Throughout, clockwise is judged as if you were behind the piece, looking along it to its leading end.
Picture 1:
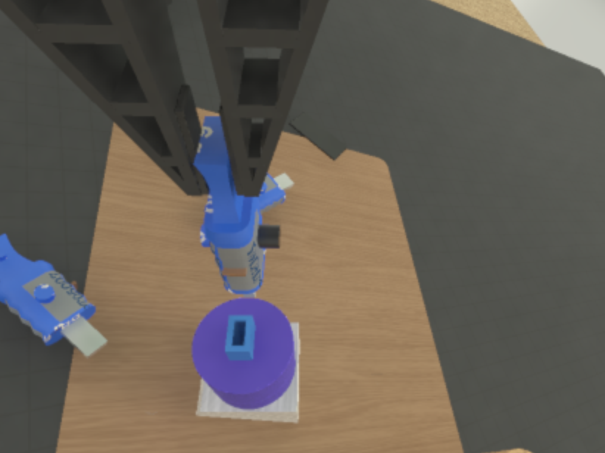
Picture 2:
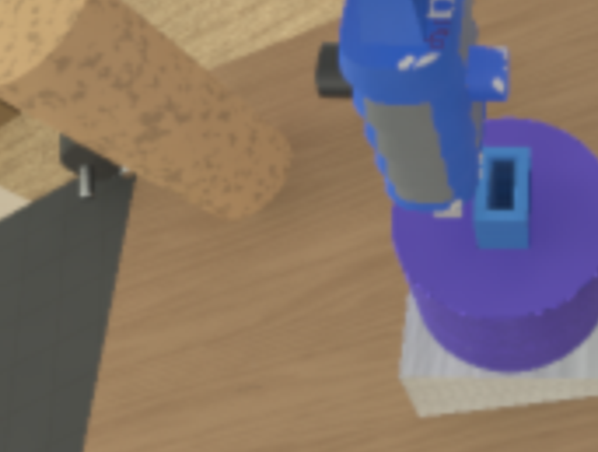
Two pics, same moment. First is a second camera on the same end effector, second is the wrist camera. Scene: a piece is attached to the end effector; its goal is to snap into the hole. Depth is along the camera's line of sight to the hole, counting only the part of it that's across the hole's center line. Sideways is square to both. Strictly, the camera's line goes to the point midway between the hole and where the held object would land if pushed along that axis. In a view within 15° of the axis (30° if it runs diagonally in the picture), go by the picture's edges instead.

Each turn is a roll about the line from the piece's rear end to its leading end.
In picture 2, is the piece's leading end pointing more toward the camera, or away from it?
Away
